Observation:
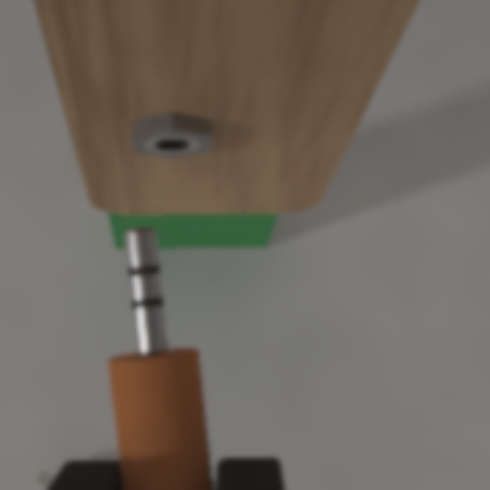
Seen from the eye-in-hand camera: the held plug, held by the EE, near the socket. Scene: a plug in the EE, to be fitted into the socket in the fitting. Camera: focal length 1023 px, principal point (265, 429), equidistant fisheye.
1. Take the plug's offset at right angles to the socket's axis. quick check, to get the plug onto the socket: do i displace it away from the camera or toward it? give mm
away from the camera, 2 mm
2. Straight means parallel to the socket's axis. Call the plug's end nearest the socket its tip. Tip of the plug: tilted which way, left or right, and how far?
6° to the left
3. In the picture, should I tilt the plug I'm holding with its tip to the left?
No
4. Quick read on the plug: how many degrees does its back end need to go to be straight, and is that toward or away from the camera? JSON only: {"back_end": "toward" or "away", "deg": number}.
{"back_end": "toward", "deg": 14}
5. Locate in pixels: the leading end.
(139, 227)
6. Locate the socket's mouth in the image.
(172, 144)
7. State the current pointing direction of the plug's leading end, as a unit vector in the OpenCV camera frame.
[-0.10, -0.98, -0.19]
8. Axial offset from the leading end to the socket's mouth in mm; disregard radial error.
10 mm
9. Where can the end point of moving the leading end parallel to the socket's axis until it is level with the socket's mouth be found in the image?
(140, 137)
